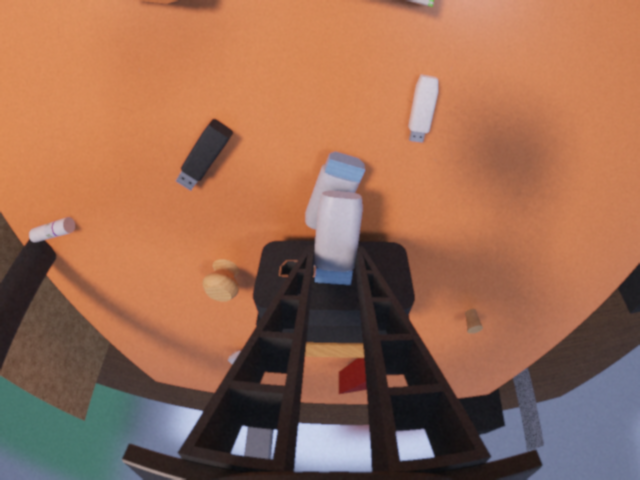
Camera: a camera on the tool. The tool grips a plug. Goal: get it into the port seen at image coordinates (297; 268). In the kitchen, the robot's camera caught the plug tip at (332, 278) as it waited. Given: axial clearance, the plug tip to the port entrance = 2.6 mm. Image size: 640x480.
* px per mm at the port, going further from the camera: 1.3
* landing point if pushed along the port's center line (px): (332, 281)
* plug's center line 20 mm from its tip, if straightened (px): (332, 255)

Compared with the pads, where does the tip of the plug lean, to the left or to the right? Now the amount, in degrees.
4.2° left

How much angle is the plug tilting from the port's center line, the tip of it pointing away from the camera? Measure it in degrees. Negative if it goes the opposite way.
-20.8

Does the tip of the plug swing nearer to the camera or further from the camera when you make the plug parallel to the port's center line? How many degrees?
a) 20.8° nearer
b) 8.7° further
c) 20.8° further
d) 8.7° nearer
c

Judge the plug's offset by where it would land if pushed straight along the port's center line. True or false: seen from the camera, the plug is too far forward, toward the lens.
True

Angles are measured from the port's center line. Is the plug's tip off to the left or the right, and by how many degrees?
The left, 6.8°

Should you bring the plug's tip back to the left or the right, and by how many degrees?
The right, 6.8°
